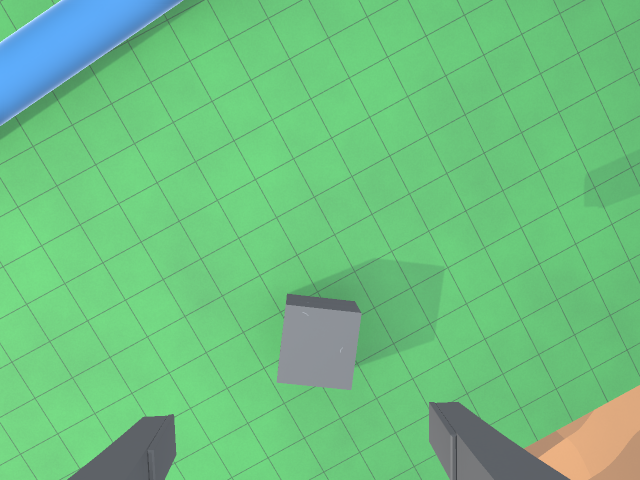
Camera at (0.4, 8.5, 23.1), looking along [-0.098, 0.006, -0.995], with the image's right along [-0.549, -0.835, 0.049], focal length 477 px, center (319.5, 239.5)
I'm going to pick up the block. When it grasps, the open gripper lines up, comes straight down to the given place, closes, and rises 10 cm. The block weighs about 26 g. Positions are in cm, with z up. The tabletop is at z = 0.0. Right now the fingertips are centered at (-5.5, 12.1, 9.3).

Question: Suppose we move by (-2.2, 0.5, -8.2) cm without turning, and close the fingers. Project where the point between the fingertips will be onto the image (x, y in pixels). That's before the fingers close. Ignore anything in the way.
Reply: (317, 389)

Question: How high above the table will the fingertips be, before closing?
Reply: 1.1 cm

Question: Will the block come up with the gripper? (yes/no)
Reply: no

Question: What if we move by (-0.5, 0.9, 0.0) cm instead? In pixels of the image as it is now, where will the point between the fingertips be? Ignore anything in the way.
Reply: (289, 458)

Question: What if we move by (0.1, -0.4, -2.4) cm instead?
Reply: (309, 387)

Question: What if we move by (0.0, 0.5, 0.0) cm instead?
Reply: (288, 437)

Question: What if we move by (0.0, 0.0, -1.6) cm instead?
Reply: (302, 404)

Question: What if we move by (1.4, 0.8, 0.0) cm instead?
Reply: (254, 406)

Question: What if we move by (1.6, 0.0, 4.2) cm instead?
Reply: (265, 463)

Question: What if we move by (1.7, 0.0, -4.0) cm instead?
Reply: (277, 343)
